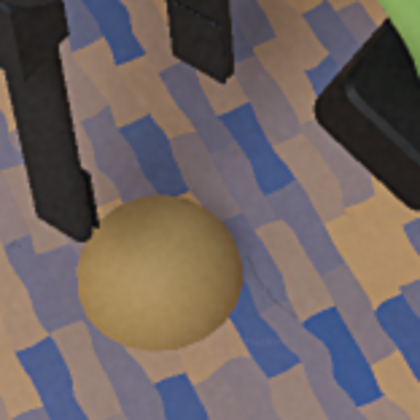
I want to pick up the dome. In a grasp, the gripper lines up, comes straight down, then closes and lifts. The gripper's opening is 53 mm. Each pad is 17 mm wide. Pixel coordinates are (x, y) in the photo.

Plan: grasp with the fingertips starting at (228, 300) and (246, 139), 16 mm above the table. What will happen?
A finger catches its edge, and pushes it aside.
